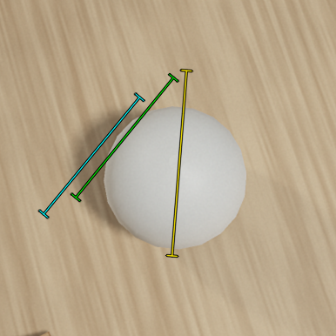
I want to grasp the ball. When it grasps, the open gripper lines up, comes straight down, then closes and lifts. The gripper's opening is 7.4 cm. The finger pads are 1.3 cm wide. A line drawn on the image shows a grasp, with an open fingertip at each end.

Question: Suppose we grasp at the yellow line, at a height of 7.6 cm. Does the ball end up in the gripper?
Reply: No
